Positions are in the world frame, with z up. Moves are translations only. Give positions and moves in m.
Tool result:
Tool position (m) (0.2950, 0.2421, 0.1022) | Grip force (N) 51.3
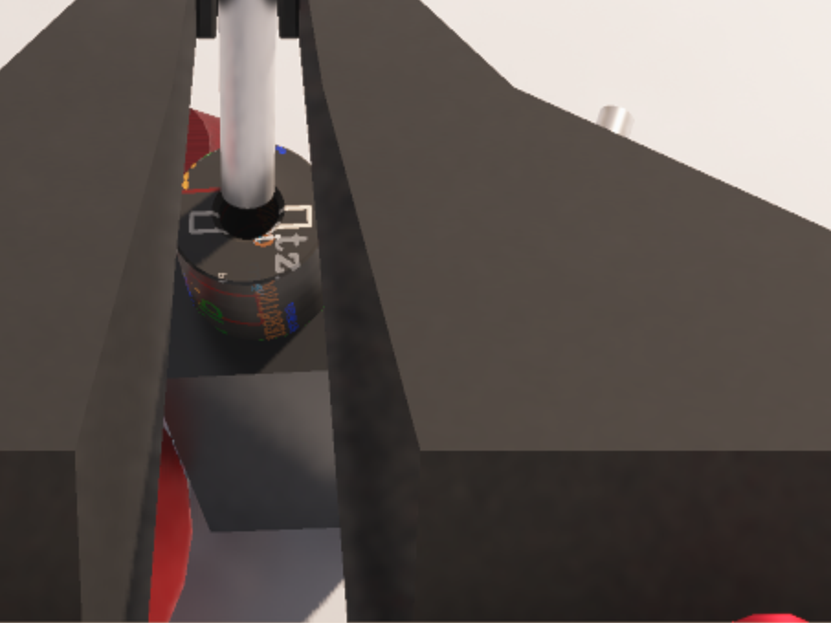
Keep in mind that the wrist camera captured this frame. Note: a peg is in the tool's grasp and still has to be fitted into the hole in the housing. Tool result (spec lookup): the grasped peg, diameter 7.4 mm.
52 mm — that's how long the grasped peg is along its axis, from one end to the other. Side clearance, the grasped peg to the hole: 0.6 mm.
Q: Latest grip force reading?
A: 51.3 N
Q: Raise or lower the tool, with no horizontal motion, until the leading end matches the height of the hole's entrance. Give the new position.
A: (0.2950, 0.2421, 0.1010)
